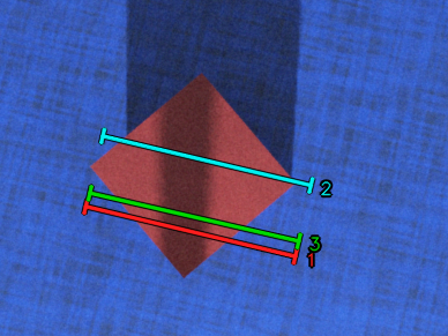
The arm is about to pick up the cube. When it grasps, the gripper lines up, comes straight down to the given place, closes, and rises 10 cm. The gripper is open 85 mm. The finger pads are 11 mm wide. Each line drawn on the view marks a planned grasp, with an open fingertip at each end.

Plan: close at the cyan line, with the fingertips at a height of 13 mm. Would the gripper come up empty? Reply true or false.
false
